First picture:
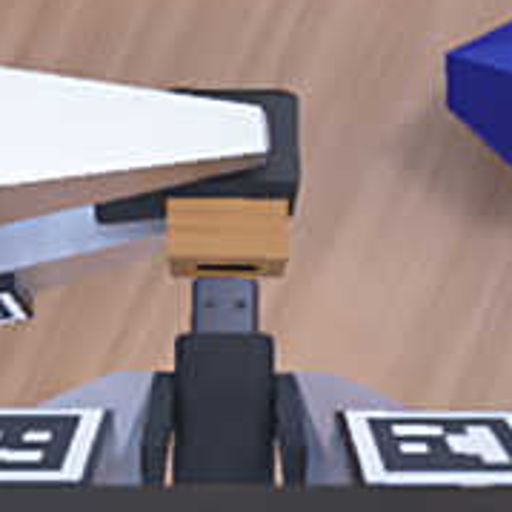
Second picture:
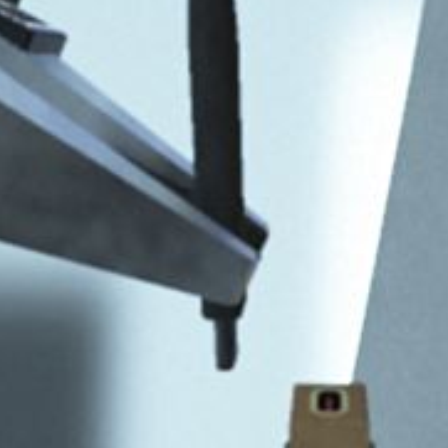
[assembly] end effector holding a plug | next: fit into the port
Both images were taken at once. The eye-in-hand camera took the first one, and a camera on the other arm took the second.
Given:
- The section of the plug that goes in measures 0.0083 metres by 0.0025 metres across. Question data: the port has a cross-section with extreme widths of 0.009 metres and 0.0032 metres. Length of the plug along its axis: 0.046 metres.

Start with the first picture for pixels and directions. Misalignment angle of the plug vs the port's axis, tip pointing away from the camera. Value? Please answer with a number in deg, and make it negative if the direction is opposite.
0
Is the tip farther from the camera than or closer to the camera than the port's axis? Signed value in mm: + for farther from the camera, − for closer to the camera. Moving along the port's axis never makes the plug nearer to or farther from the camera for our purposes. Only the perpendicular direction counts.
-13.3
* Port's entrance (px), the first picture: (227, 267)
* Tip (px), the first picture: (225, 280)
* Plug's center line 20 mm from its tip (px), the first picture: (223, 443)
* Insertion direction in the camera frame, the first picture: [0.00, -0.97, 0.23]
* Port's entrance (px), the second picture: (329, 401)
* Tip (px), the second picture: (227, 362)
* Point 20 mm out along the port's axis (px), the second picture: (329, 251)
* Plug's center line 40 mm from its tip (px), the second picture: (213, 31)
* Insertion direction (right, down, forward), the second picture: [0.00, 0.94, 0.35]
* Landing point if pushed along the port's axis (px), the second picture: (228, 401)
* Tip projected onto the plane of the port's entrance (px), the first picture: (225, 237)
